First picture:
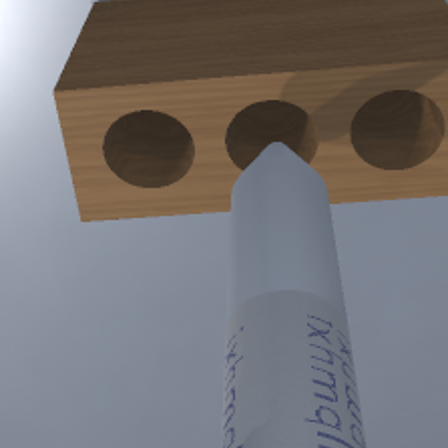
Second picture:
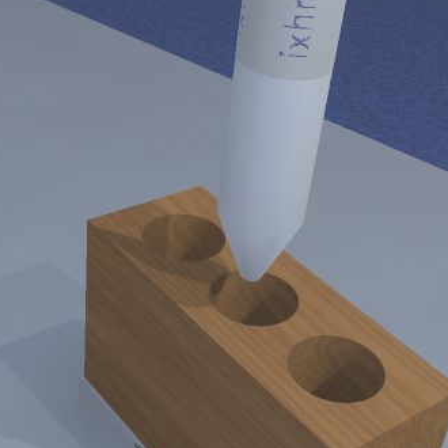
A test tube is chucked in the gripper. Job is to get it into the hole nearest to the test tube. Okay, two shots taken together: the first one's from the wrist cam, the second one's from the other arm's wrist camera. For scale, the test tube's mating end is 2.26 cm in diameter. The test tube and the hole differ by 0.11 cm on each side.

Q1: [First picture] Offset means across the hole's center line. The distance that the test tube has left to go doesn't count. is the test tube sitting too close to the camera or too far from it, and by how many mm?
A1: too close to the camera, 1 mm

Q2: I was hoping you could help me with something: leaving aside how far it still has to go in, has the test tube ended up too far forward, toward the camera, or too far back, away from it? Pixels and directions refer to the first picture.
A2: forward

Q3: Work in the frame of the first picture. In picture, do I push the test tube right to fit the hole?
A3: No

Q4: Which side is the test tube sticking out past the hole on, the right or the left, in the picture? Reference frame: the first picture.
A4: right
